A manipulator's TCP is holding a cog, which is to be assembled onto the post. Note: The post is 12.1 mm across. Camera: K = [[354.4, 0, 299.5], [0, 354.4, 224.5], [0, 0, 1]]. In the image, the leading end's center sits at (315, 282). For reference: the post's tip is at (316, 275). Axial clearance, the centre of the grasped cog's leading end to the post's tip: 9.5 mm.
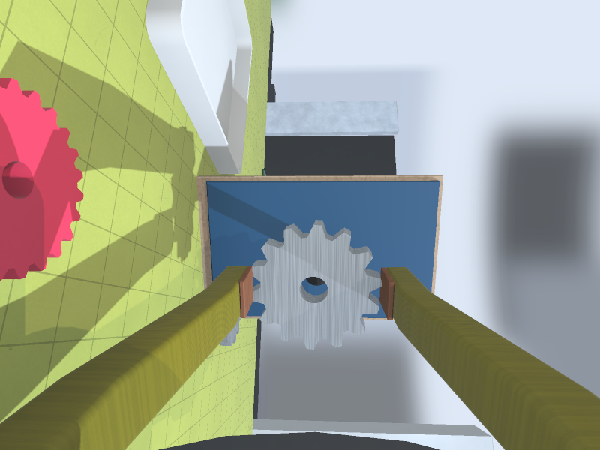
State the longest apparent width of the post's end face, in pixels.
17 px

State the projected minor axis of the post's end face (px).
16 px

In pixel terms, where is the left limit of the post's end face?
(308, 275)

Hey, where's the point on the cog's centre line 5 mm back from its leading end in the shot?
(314, 286)

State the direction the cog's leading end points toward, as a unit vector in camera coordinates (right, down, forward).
[0.13, -0.23, 0.96]

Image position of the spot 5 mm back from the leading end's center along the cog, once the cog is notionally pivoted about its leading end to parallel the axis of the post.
(315, 286)

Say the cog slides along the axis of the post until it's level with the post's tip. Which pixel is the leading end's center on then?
(315, 275)

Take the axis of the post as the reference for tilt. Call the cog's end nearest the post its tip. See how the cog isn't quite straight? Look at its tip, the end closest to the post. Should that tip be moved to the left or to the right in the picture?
Left

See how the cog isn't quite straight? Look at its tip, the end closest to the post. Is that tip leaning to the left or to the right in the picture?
Right

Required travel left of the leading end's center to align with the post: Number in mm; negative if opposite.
-0.7

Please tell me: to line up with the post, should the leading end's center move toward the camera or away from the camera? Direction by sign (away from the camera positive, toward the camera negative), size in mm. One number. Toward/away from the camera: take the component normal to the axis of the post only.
0.0
